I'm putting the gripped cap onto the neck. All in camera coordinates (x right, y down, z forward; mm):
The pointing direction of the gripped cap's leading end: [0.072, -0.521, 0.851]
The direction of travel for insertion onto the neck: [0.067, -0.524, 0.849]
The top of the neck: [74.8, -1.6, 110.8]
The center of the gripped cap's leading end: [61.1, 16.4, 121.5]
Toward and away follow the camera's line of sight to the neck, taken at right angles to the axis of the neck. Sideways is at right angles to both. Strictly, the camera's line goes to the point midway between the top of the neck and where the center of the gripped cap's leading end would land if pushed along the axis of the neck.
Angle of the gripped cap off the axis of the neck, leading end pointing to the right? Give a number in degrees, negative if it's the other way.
0
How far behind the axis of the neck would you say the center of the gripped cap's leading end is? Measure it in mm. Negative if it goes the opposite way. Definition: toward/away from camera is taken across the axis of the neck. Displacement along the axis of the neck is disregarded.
6.3
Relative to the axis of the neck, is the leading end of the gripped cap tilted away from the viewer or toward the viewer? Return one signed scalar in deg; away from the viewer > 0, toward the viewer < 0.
0
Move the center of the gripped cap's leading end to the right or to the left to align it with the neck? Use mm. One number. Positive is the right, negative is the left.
24.2
